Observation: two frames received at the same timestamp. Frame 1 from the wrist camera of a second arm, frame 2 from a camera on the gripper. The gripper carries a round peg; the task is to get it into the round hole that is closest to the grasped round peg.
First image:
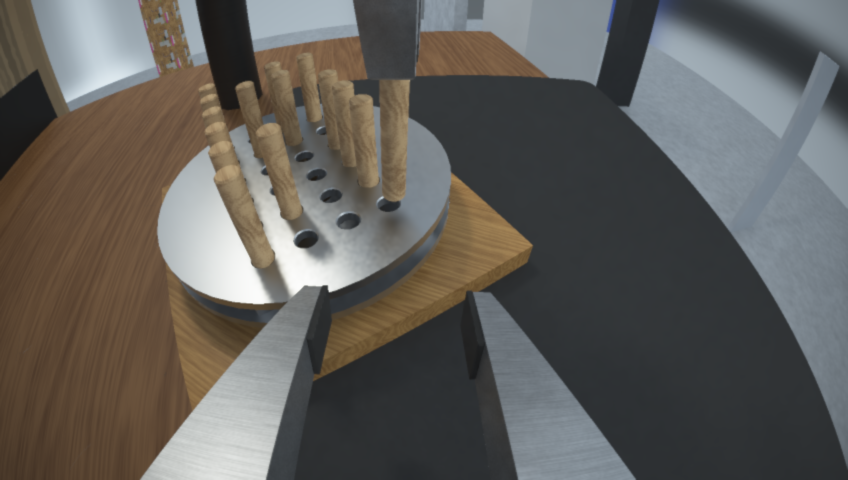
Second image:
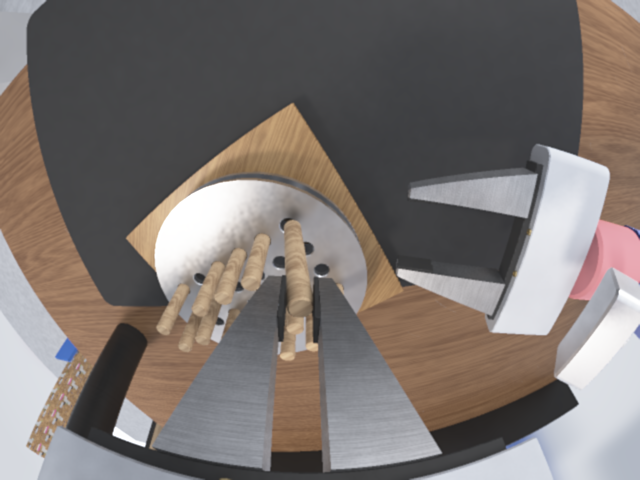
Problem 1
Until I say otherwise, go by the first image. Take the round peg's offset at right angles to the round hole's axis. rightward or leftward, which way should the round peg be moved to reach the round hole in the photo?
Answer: leftward
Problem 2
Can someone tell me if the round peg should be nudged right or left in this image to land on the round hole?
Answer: It should be nudged left.
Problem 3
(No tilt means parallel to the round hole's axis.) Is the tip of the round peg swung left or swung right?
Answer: It's swung left.
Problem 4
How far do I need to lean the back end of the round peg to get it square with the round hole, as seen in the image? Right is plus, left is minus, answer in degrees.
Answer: -2.0°
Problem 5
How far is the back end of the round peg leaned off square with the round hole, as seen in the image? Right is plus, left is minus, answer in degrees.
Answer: 2.0°
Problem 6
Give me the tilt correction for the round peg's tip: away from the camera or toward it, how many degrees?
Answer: Toward the camera, 5.5°
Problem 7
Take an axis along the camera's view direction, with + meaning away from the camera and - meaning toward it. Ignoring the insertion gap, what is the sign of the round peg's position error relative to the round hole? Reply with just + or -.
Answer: -
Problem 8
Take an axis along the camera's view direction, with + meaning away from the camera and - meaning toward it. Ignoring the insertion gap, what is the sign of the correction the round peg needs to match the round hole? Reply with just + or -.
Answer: +
